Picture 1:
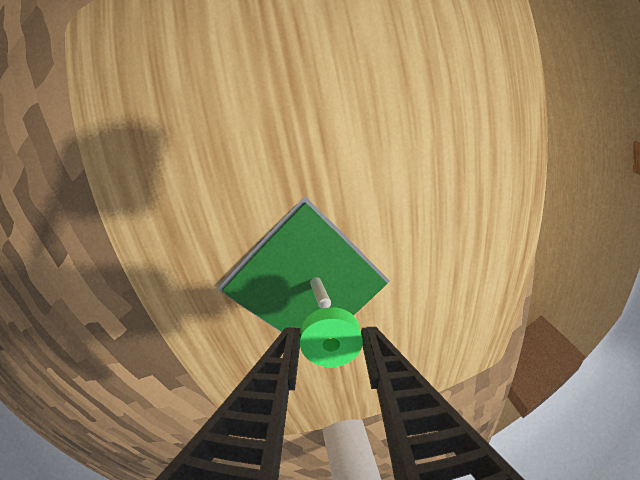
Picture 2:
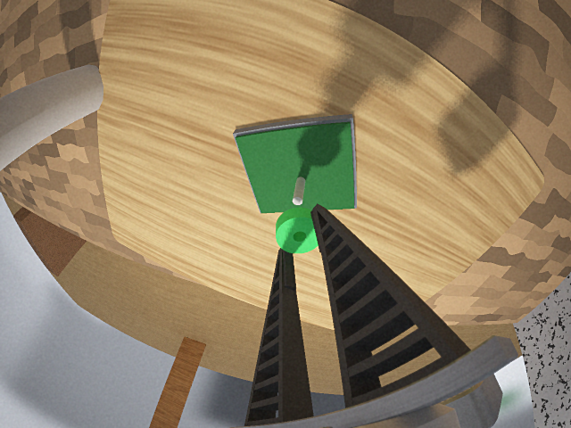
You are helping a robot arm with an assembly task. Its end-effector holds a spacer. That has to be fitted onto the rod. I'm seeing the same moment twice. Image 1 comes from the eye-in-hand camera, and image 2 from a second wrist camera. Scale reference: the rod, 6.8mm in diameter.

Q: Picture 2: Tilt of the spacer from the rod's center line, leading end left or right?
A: left
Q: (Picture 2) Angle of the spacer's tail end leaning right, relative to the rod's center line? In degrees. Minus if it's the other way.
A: 10
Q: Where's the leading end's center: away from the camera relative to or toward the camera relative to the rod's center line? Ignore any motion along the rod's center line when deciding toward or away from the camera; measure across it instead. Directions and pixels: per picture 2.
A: toward
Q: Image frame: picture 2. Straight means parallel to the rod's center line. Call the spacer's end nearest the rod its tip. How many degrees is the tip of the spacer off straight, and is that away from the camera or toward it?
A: 9°, away from the camera
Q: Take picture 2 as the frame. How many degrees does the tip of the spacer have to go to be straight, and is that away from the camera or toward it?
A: 9°, toward the camera
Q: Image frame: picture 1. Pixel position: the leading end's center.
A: [330, 331]
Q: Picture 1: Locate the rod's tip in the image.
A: [324, 303]
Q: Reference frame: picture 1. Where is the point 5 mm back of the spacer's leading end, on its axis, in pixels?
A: [331, 338]
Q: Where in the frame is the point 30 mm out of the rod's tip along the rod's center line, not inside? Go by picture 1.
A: [340, 340]
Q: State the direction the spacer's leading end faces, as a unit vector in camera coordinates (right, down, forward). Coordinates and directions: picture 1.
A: [0.01, -0.26, 0.96]
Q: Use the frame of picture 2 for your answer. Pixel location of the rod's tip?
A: [297, 201]
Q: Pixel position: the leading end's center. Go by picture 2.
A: [298, 226]
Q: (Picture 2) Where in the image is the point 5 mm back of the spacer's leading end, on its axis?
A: [298, 231]
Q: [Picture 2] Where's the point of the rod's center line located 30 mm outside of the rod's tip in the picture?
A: [291, 234]
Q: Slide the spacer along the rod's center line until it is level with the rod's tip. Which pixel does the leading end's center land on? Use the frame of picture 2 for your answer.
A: [302, 199]
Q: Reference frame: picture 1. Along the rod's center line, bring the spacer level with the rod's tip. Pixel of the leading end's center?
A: [318, 302]
